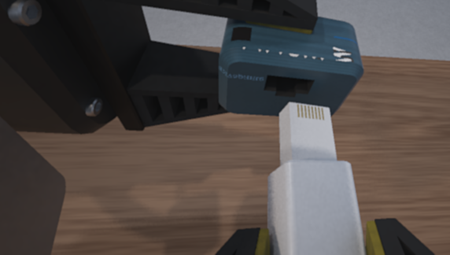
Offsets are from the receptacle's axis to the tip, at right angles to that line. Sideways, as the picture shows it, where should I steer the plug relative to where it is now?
Further left
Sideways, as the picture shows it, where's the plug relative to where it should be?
Too far right
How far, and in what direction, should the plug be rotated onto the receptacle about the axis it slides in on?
12.0 degrees counterclockwise
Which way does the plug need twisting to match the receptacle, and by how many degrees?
Counterclockwise, 12.0°
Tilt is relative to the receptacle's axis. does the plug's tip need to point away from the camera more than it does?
yes
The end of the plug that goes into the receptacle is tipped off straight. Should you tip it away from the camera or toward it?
away
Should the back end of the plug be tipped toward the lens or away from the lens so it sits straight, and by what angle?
Toward the lens, 1.9°
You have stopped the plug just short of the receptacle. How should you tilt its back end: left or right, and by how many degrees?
Left, 2.3°
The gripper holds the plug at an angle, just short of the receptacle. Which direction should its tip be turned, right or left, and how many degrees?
Right, 2.3 degrees
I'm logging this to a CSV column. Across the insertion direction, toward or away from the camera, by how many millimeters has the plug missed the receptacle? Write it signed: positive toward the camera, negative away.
-5.0
